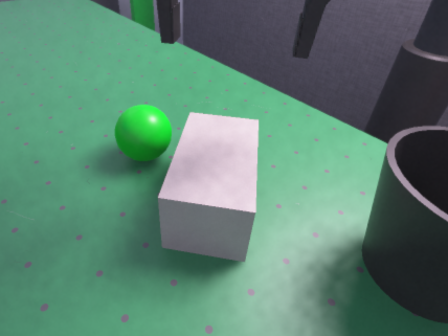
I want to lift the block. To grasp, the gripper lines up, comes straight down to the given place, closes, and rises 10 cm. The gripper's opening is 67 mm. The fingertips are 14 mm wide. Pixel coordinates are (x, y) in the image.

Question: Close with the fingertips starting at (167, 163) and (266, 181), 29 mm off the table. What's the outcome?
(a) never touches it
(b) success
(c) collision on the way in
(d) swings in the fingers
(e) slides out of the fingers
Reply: b
